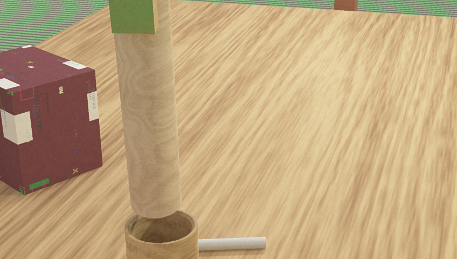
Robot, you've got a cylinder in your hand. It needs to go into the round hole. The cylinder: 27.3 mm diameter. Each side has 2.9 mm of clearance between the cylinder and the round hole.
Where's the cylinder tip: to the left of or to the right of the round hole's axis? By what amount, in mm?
Left, 2.0 mm
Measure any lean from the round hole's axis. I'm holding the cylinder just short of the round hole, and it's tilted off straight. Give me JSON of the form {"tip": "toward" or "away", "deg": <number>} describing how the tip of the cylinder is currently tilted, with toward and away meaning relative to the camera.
{"tip": "away", "deg": 9}
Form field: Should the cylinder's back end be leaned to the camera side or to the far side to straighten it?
The back end should be leaned 9° to the far side.
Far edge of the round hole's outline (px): [160, 210]
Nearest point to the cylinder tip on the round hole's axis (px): [160, 211]
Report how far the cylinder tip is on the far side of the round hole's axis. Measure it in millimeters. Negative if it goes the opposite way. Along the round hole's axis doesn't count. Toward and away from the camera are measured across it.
6.8
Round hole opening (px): [161, 225]
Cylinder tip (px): [156, 205]
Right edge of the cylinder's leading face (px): [178, 203]
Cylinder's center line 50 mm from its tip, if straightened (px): [151, 119]
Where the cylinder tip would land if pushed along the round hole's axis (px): [157, 219]
